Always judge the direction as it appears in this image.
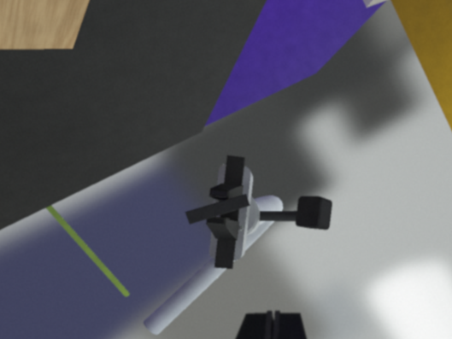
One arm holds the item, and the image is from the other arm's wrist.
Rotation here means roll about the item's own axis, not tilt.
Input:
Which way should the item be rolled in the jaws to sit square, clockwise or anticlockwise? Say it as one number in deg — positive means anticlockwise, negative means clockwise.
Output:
-25

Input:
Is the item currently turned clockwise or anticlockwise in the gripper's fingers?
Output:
anticlockwise
